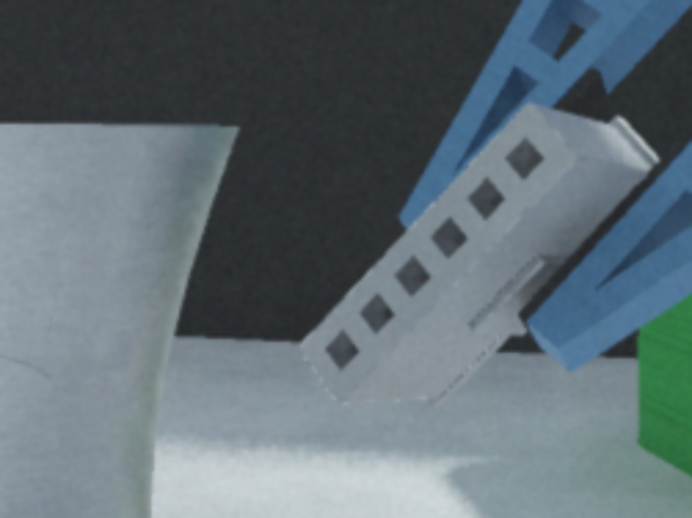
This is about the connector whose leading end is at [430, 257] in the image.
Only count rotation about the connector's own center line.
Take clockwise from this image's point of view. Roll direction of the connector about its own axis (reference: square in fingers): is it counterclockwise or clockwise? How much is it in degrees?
Clockwise, 12 deg

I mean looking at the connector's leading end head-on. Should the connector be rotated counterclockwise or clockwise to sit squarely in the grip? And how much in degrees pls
Counterclockwise, 12 deg

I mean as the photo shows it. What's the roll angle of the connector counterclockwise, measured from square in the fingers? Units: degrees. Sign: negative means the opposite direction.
-12

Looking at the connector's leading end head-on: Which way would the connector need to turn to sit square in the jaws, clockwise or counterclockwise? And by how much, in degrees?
Counterclockwise, 12 deg
